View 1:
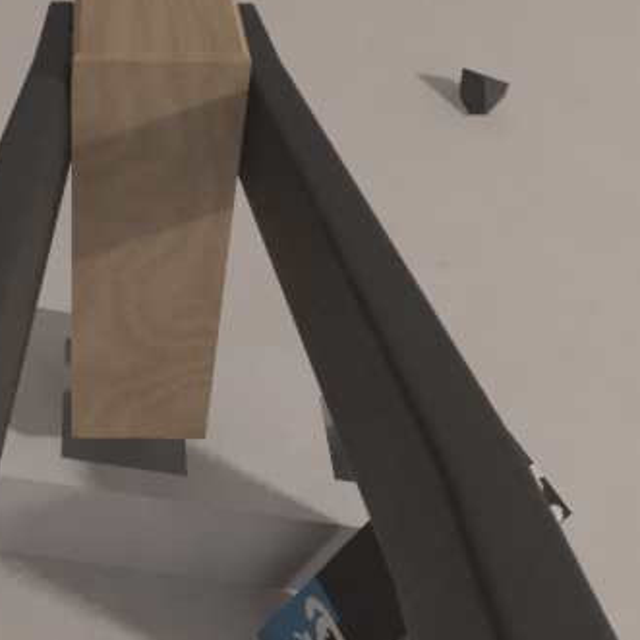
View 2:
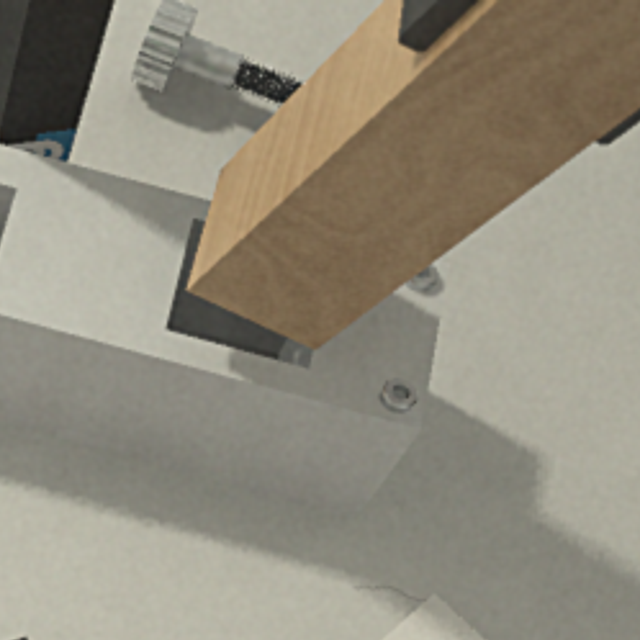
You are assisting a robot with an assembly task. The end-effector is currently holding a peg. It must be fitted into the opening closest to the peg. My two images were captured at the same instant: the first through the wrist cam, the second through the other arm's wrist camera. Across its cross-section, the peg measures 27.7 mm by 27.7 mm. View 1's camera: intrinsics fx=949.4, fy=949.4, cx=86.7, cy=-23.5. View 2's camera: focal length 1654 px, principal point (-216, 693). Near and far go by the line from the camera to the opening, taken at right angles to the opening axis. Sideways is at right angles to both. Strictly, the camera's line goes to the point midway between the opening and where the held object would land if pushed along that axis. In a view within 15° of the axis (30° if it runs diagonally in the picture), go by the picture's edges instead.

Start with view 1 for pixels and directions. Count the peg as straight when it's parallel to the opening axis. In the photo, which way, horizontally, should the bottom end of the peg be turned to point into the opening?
Left
